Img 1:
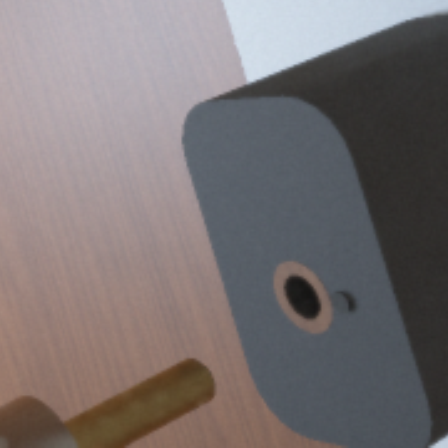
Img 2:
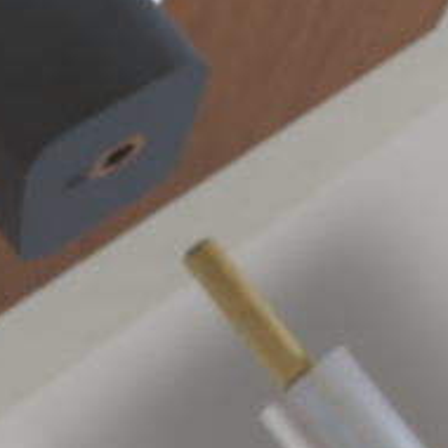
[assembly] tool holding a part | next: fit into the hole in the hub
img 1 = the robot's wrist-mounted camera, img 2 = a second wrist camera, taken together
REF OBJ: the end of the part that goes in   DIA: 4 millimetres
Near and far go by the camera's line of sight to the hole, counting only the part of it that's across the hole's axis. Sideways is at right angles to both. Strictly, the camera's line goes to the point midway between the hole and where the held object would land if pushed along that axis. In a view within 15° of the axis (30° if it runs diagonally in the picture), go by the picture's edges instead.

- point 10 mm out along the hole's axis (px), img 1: (227, 335)

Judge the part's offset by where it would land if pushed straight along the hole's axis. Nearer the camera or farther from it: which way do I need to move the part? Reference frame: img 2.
Farther from it.
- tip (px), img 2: (196, 247)

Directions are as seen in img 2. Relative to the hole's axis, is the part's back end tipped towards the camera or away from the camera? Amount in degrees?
0°
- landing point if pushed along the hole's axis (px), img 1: (311, 320)
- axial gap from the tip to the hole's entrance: 0.014 m
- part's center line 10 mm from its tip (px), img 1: (119, 421)
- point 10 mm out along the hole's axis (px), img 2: (171, 225)
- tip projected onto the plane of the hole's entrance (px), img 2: (118, 148)
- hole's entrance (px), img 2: (117, 156)
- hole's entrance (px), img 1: (302, 297)
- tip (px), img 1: (203, 377)
